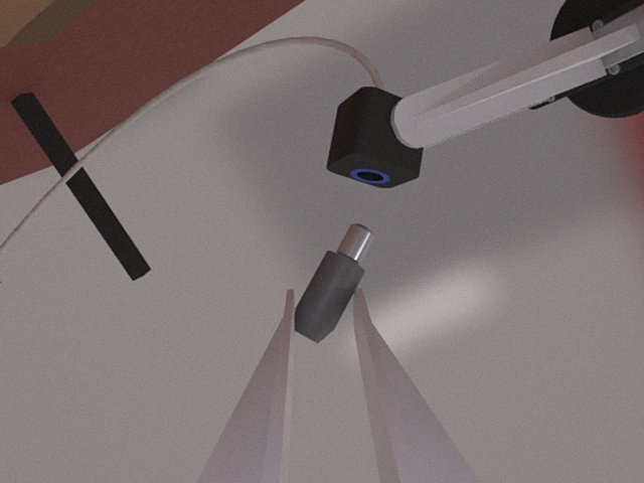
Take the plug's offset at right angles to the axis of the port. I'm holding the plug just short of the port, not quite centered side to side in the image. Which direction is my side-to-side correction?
Leftward.

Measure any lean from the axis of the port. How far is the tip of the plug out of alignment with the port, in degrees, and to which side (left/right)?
18 degrees, right

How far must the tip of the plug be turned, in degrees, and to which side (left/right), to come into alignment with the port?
18 degrees, left

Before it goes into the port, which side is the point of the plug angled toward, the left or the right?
It's angled toward the right.
